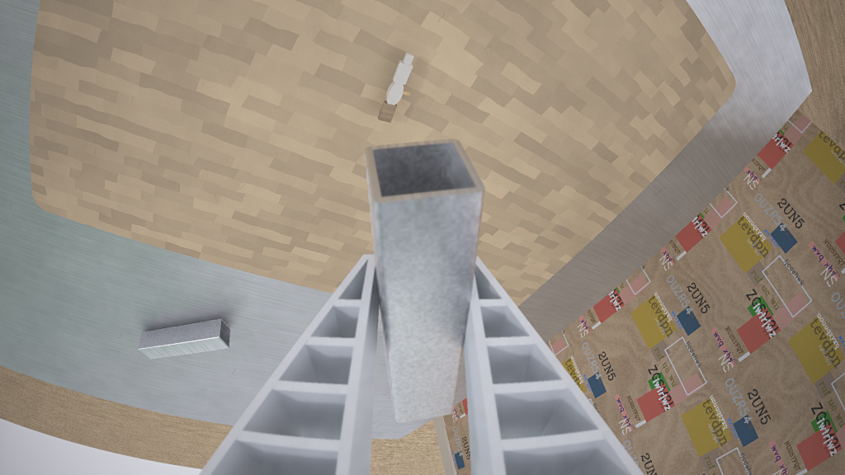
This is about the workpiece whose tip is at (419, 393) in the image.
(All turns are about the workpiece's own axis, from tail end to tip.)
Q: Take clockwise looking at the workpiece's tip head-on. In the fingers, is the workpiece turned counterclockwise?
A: no
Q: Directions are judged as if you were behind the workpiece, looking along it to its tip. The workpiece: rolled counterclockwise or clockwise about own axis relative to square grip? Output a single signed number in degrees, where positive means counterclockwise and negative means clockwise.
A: 11
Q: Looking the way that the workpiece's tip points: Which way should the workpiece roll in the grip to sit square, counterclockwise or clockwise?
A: clockwise
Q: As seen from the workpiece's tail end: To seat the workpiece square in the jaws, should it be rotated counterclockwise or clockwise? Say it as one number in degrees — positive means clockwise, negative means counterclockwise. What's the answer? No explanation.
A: 11
